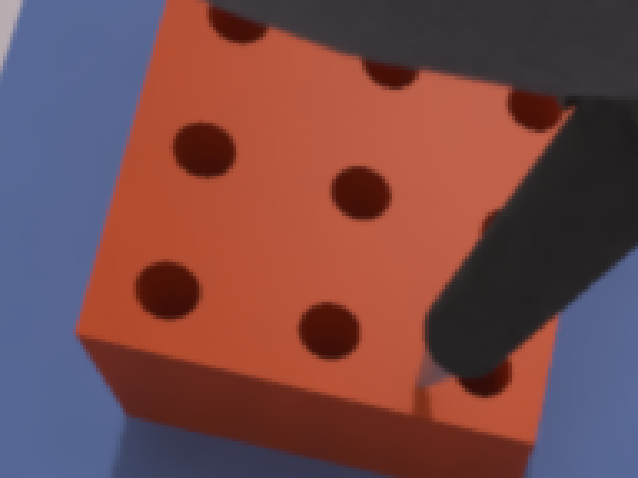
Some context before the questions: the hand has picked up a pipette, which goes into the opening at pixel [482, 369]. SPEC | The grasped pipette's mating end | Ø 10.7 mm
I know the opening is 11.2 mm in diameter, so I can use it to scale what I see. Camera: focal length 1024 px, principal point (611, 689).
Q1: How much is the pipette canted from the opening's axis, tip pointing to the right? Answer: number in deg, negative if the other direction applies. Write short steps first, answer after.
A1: Tip at (420, 383)
50 mm back along its center line: (490, 308)
If it were straight, that would be at (431, 229)
The difference has a component of 68.7 px to the right
At about 7.34 px/mm, that's 68.7 / 7.34 = 9.4 mm
Its upper end leans asin(9.4 / 50) = 11° that way, so its tip points to the left
Answer: -11

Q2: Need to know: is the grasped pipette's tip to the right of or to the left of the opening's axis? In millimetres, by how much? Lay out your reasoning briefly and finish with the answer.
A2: Tip at (420, 383), opening at (482, 369)
Gap along the axis ≈ 0.4 mm
Pushed straight in, it lands at (420, 384)
Its miss has a component of 59.6 px to the left
Scale that way ≈ 5.44 px/mm
Offset = 59.6 / 5.44 = 11.0 mm
Answer: 11.0 mm left

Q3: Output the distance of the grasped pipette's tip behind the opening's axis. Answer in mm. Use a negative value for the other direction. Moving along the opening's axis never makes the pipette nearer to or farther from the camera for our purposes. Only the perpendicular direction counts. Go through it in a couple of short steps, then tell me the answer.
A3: Tip at (420, 383), opening at (482, 369)
Gap along the axis ≈ 0.4 mm
Pushed straight in, it lands at (420, 384)
Its miss has a component of 26.1 px toward the viewer
Scale that way ≈ 5.01 px/mm
Offset = 26.1 / 5.01 = 5.2 mm
Answer: -5.2

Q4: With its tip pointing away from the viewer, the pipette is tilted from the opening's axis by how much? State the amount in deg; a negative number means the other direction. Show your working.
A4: Tip at (420, 383)
50 mm back along its center line: (490, 308)
If it were straight, that would be at (431, 229)
The difference has a component of 59.2 px toward the viewer
At about 6.62 px/mm, that's 59.2 / 6.62 = 8.9 mm
Its upper end leans asin(8.9 / 50) = 10° that way, so its tip points away from the viewer
Answer: 10
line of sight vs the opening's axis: 26°
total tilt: 15°
